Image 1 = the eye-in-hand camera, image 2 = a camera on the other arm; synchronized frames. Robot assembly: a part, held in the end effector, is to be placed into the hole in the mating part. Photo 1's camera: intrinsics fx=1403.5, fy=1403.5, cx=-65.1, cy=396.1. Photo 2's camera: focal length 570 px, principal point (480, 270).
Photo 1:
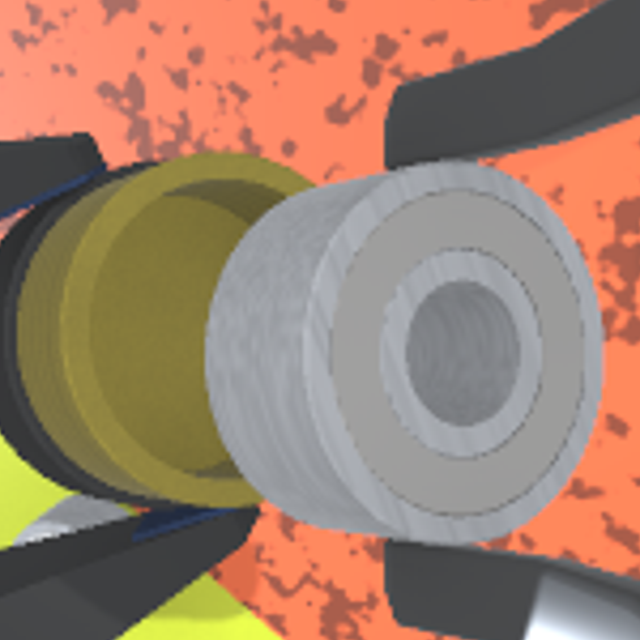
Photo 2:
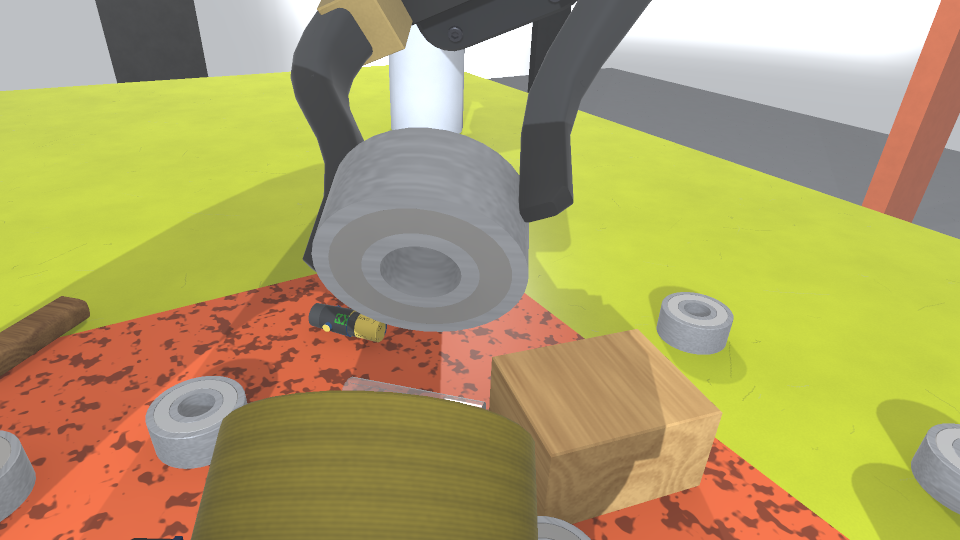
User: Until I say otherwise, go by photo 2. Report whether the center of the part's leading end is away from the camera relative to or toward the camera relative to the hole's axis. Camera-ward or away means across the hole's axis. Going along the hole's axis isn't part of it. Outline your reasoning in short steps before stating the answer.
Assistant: Photo 2: leading end at (420, 273), hole at (382, 442)
Photo 1: leading end at (352, 357), hole at (229, 329)
Let g be the gap along the axis, d the offset away from photo 2's camera, and s the offset to the right in photo 2
s ≈ 3.1 mm
In photo 2 it looks 25.6 mm out along the axis: 0.97 g - 0.25 d + 0.01 s = 25.6
In photo 1 it looks 11.4 mm out along the axis: 0.46 g + 0.79 d + 0.42 s = 11.4
Solving: g = 25.8 mm, d = -2.2 mm
=> toward
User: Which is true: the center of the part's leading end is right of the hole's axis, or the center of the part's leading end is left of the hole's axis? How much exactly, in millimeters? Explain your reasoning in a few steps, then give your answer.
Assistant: Leading end at (420, 273), hole at (382, 442)
Gap along the axis ≈ 25.9 mm
Pushed straight in, it lands at (406, 439)
Its miss has a component of 23.5 px right
Scale that way ≈ 7.51 px/mm
Offset = 23.5 / 7.51 = 3.1 mm
=> right, 3.1 mm
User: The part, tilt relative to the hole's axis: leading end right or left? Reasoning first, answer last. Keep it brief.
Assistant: Leading end at (420, 273)
10 mm back along its center line: (428, 226)
If it were straight, that would be at (424, 222)
The difference has a component of 4.0 px right
At about 6.02 px/mm, that's 4.0 / 6.02 = 0.7 mm
Its tail end leans asin(0.7 / 10) = 4° that way, so its leading end points left
=> left
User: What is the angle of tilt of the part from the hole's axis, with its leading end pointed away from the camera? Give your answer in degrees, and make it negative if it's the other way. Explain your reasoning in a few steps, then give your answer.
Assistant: Leading end at (420, 273)
10 mm back along its center line: (428, 226)
If it were straight, that would be at (424, 222)
The difference has a component of 3.8 px away from the camera
At about 3.55 px/mm, that's 3.8 / 3.55 = 1.1 mm
Its tail end leans asin(1.1 / 10) = 6° that way, so its leading end points toward the camera
=> -6
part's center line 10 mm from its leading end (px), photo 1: (425, 354)
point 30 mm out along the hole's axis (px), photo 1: (378, 315)
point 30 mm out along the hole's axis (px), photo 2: (402, 257)
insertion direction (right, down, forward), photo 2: [-0.02, 0.85, -0.53]
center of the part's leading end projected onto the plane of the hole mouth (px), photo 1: (228, 362)
